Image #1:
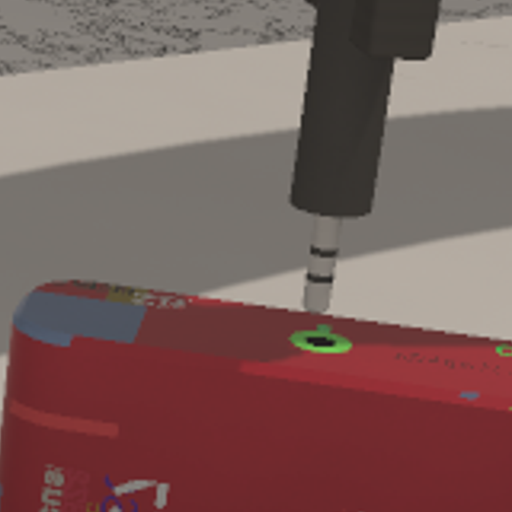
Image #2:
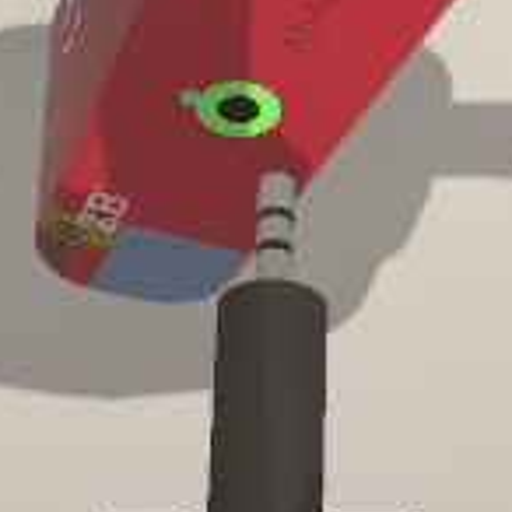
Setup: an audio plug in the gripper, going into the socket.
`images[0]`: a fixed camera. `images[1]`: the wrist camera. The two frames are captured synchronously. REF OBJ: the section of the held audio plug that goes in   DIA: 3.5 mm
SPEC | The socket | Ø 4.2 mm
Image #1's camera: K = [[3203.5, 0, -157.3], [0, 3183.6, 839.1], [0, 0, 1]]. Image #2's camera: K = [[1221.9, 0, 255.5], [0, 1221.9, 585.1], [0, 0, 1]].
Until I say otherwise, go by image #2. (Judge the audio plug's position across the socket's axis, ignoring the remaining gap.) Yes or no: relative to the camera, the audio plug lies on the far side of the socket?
Yes
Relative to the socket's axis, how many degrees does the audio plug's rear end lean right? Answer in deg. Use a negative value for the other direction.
-1
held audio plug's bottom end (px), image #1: (314, 310)
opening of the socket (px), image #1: (320, 342)
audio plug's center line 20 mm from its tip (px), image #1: (337, 159)
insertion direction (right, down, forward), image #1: [-0.08, 0.87, 0.48]
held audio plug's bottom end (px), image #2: (277, 179)
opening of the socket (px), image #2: (238, 109)
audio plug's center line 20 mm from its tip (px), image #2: (270, 365)
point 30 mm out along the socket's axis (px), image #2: (231, 392)
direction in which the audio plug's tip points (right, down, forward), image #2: [0.04, -0.96, 0.28]
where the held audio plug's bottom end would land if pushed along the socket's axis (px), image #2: (277, 129)
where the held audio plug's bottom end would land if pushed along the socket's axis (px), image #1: (308, 352)
